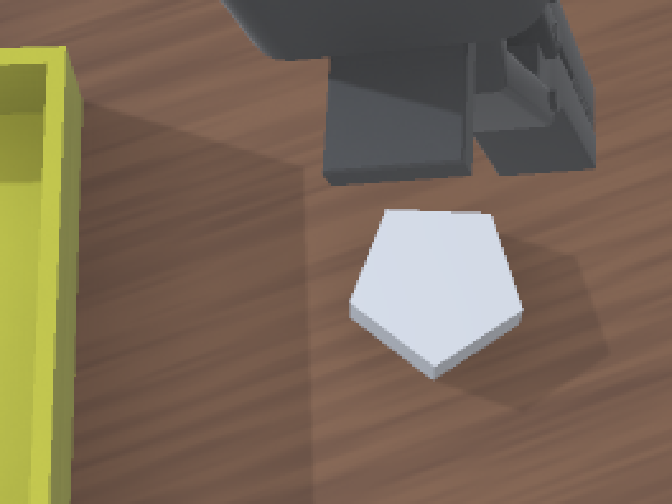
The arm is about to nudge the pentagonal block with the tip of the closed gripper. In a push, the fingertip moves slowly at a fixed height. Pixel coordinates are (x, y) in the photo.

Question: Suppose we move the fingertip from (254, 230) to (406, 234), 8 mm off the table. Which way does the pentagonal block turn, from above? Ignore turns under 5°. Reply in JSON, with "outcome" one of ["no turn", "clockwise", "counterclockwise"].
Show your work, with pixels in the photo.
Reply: In the photo, it goes mostly right.
The center of mass is at (435, 287).
The push's line passes above the center of mass.
Pushing right, above the center of mass, turns it clockwise.
Answer: {"outcome": "clockwise"}
